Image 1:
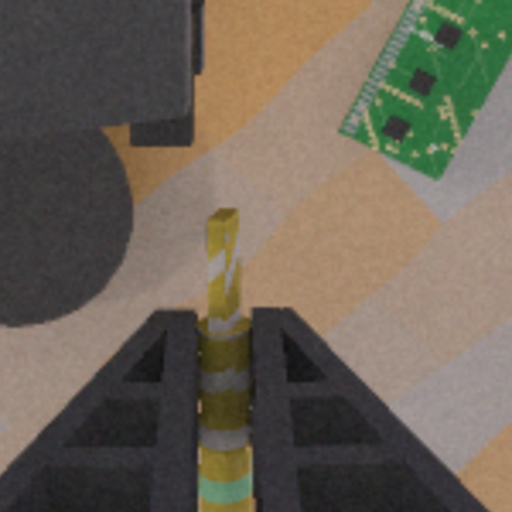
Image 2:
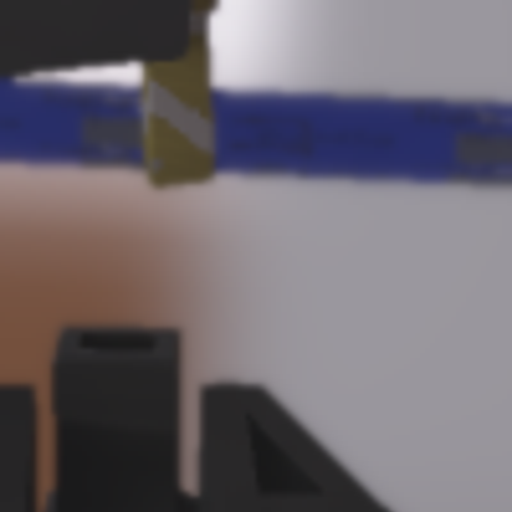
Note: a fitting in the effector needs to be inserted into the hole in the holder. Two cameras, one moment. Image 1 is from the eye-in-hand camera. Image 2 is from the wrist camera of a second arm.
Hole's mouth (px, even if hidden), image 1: [163, 135]
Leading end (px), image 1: [223, 214]
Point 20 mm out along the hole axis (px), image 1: [167, 297]
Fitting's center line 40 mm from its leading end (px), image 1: [225, 508]
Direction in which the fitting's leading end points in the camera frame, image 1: [-0.01, -0.98, -0.22]
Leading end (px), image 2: [180, 180]
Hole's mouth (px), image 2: [118, 341]
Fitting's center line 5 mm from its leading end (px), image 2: [178, 121]
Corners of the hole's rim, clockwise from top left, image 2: [80, 331], [158, 333], [155, 351], [77, 348]
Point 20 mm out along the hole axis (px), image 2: [117, 100]
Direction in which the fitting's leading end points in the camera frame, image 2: [0.06, 0.96, 0.28]
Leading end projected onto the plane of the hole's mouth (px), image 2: [179, 309]
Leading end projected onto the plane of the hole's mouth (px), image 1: [222, 123]
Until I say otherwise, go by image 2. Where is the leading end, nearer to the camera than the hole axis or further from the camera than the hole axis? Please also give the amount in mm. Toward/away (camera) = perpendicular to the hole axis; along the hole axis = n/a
Further, 6.4 mm
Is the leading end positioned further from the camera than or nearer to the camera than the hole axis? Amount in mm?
Further, 6.4 mm
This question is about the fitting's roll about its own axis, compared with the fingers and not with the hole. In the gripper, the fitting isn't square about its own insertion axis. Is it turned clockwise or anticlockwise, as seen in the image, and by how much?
anticlockwise, 18.7°
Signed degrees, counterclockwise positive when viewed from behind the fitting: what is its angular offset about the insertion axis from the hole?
+18.7
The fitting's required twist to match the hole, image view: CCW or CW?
CW
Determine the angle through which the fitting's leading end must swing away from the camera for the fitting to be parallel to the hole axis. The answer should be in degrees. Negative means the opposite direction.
0.1
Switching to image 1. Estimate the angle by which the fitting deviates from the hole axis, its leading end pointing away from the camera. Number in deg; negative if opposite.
2.6
